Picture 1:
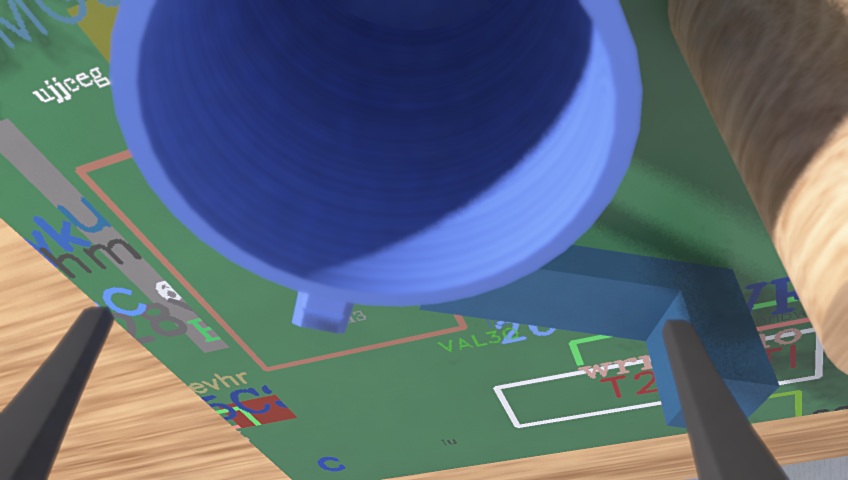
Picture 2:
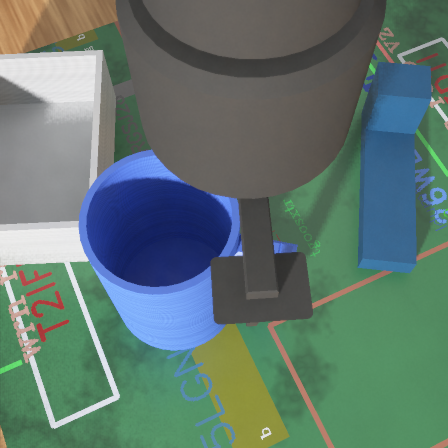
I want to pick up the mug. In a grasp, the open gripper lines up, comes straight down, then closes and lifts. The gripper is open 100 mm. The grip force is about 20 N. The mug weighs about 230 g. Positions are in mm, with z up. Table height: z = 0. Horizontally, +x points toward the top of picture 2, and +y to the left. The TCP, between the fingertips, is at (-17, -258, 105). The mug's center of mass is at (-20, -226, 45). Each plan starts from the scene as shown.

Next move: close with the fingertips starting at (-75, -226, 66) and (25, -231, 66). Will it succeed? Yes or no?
Yes

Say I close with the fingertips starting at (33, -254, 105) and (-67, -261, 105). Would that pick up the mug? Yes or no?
No

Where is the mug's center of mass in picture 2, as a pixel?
(181, 265)

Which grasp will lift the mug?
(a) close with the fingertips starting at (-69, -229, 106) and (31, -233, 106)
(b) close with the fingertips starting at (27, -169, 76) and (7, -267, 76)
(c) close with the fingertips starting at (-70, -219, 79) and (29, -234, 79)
(c)

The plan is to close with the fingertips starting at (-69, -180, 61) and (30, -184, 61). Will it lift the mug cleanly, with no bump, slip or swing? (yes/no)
no

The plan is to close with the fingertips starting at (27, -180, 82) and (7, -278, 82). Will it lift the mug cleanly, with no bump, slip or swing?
No

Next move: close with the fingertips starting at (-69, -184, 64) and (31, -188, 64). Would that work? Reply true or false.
false

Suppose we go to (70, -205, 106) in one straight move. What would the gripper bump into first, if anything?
The cylinder

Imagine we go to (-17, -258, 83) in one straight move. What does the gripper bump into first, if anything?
Nothing

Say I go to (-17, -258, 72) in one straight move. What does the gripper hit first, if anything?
Nothing
